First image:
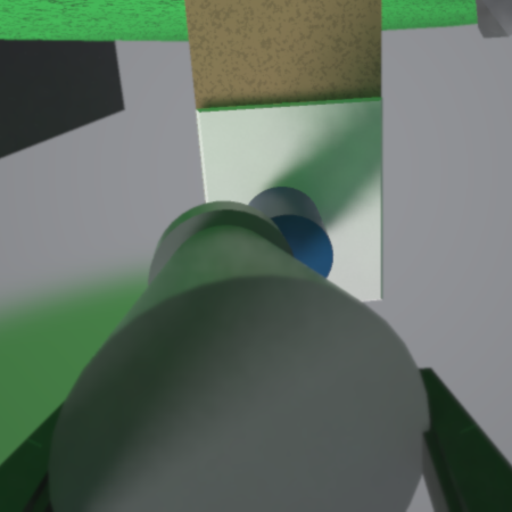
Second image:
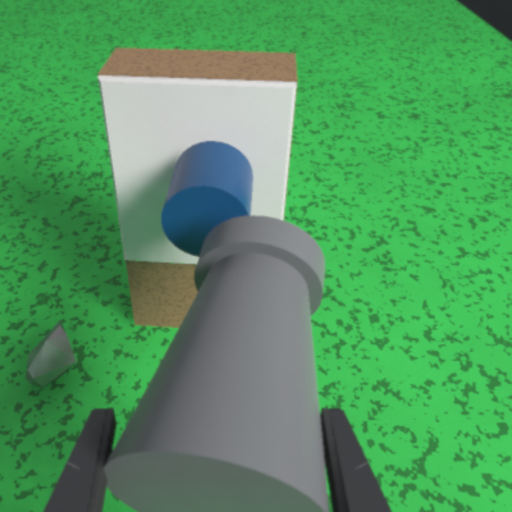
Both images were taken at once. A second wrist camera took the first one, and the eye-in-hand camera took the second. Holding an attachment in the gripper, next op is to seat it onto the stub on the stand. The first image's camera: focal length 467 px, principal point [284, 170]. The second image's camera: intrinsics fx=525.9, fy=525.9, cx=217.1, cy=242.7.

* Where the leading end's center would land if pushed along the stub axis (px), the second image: [263, 238]
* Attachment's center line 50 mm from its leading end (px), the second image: [227, 434]
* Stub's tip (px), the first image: [287, 258]
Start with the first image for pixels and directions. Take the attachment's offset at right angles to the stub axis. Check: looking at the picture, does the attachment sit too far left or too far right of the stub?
Too far left
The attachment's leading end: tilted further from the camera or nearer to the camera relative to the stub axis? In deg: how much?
Further, 6.7°
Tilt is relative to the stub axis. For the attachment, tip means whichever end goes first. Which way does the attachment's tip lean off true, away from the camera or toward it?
Away
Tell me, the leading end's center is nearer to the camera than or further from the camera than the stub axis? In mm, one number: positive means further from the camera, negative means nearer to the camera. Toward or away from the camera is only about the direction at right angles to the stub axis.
-3.3
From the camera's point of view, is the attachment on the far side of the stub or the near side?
The near side
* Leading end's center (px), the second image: [262, 261]
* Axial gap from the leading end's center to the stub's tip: 10.2 mm
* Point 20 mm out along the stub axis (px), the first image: [293, 296]
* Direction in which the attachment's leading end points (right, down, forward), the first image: [-0.18, -0.14, 0.97]
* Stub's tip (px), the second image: [205, 223]
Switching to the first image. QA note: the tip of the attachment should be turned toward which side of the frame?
Right
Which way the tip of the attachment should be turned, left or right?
It should be turned to the right.
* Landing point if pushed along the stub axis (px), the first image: [224, 249]
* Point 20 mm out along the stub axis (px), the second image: [197, 270]
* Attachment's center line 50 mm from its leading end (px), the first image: [241, 385]
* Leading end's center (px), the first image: [222, 267]
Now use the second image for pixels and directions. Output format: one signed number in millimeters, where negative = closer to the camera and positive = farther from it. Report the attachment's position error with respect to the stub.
3.1
